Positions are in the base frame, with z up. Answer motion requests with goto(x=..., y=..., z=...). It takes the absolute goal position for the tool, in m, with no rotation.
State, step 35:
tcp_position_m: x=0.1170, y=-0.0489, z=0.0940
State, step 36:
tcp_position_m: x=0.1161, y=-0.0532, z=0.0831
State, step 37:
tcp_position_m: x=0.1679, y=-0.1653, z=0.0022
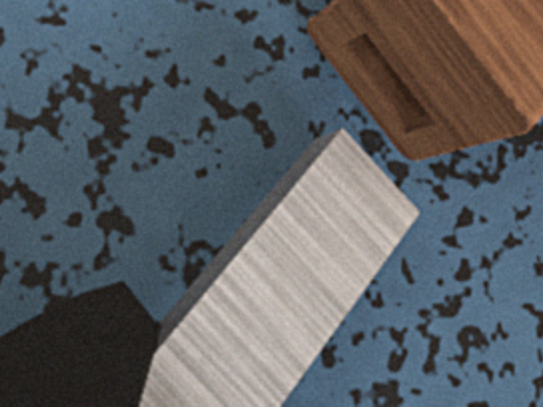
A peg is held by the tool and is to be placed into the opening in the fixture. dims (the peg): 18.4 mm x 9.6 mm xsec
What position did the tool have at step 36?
x=0.1161, y=-0.0532, z=0.0831

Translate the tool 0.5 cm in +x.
goto(x=0.1729, y=-0.1653, z=0.0022)
